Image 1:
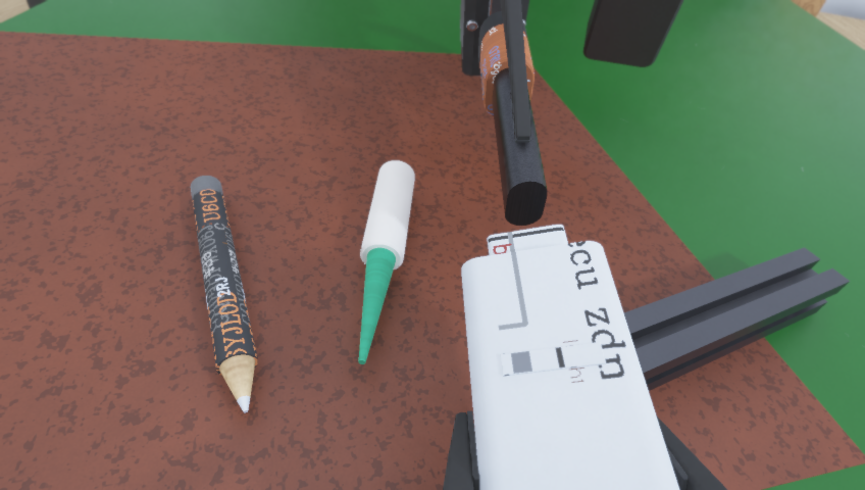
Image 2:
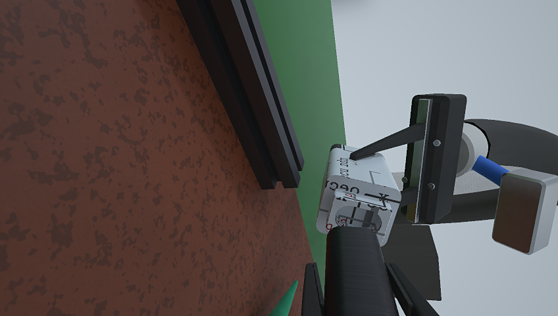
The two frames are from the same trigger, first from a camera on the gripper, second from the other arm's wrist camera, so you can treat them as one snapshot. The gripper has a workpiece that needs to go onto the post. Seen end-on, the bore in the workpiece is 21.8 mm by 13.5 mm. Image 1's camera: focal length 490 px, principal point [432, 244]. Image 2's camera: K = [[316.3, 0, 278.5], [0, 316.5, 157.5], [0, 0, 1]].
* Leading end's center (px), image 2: [358, 221]
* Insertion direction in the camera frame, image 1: [0.00, -0.79, 0.61]
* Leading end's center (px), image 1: [527, 260]
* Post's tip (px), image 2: [352, 240]
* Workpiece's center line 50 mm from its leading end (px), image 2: [353, 183]
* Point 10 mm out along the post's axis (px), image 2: [350, 228]
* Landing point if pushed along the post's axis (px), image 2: [362, 247]
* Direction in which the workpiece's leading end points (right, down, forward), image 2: [-0.18, 0.28, -0.94]
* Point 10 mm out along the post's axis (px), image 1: [529, 230]

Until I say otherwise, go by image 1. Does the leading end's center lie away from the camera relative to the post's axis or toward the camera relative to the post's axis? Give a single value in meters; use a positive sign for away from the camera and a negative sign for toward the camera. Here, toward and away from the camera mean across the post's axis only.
-0.005

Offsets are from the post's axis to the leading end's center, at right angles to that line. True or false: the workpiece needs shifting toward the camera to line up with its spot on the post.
False

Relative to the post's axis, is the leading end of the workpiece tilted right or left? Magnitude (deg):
Left, 2°

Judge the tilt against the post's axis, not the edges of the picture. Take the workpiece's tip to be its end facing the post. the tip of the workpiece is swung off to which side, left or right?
left
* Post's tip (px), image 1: [525, 204]
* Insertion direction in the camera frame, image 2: [-0.16, 0.24, -0.96]
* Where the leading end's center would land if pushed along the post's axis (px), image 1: [518, 195]

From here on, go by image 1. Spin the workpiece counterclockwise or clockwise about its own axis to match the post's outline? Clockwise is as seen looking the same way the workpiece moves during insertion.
Clockwise

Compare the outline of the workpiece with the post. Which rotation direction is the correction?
Clockwise

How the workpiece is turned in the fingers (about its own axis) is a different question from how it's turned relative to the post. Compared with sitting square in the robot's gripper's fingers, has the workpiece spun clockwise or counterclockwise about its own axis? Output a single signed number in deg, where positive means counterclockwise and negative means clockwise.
11
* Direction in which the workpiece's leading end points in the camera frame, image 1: [-0.03, -0.78, 0.62]

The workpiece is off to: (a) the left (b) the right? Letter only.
a

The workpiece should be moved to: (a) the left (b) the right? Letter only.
b
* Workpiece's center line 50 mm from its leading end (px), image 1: [565, 456]
